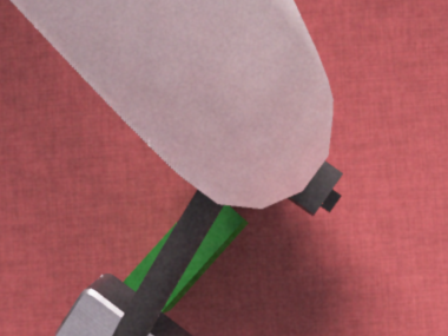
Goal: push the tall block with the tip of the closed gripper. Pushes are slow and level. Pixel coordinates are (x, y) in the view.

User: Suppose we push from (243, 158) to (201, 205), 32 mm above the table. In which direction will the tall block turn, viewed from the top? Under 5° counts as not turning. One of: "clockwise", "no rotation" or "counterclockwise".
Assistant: counterclockwise
